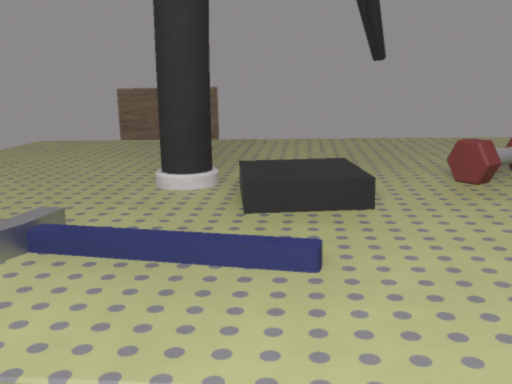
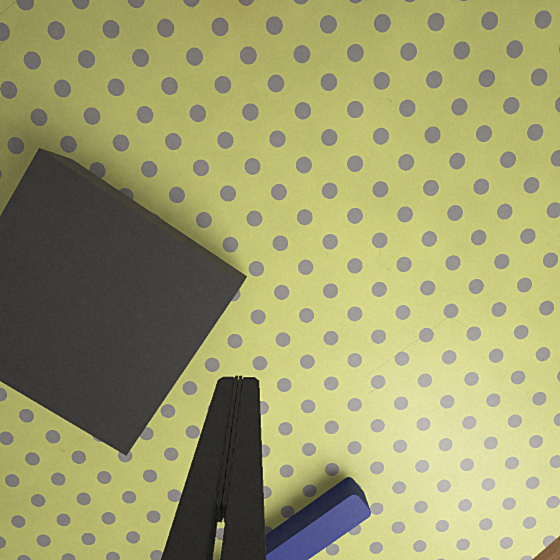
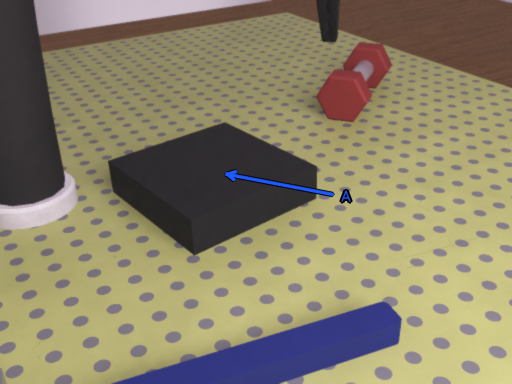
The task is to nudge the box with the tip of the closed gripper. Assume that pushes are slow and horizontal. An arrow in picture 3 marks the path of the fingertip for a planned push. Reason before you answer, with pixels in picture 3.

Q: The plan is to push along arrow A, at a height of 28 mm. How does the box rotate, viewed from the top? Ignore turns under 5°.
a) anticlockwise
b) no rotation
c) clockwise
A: Center of mass: [211, 179]
Path: [332, 194] to [226, 174]
Looking along the push, its line passes 1 mm left of the center of mass.
That leaves almost no lever to turn it.
Answer: b
